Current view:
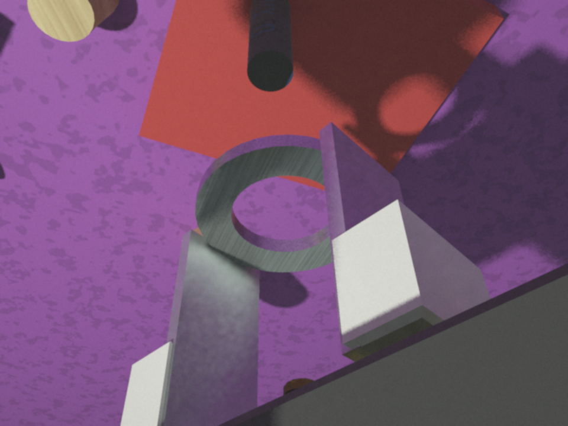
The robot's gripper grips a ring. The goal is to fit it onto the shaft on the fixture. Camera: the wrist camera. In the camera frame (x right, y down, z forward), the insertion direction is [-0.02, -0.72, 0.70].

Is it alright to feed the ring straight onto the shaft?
Yes. It's lined up and straight, so slide it straight on.
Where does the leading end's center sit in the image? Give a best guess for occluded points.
x=285, y=204
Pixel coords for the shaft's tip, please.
x=270, y=71
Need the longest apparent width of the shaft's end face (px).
46 px
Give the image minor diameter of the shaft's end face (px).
41 px
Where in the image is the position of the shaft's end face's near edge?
x=269, y=50
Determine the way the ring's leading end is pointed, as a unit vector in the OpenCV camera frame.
[-0.02, -0.72, 0.70]
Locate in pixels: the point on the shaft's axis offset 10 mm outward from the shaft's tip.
x=270, y=90
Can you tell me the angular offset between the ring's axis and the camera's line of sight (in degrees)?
45°
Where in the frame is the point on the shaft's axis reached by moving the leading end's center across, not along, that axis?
x=270, y=193
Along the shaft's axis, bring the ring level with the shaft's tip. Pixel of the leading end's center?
x=282, y=82
